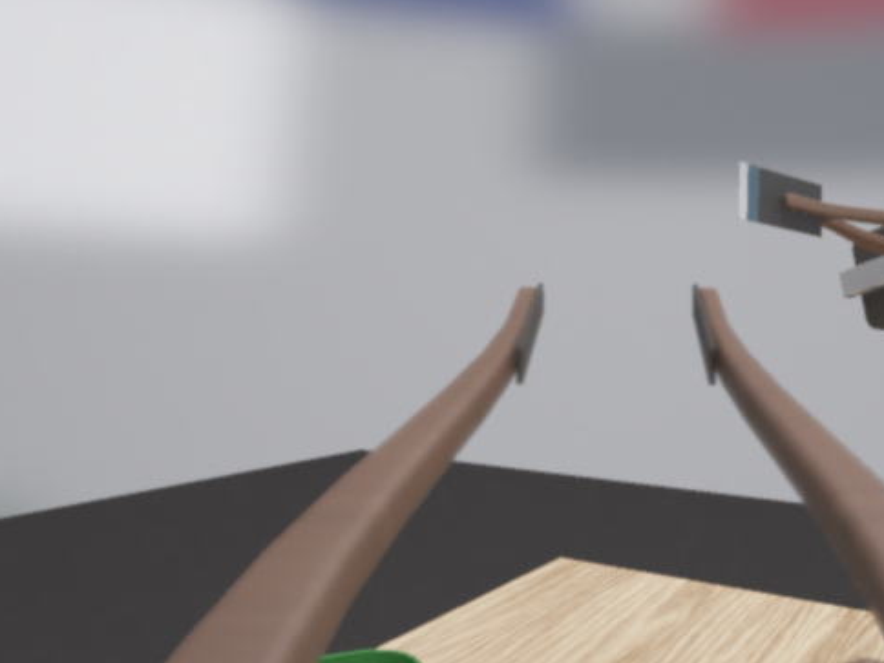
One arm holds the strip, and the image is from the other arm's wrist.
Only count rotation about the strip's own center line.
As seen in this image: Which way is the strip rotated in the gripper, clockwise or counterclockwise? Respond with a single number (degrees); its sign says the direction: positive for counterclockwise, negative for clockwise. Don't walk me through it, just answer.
-12
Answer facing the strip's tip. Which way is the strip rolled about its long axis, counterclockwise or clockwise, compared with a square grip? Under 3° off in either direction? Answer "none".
Clockwise
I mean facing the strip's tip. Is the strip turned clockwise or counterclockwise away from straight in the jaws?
Clockwise
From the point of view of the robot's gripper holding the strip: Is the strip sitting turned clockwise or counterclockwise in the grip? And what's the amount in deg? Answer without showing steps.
Counterclockwise, 12°
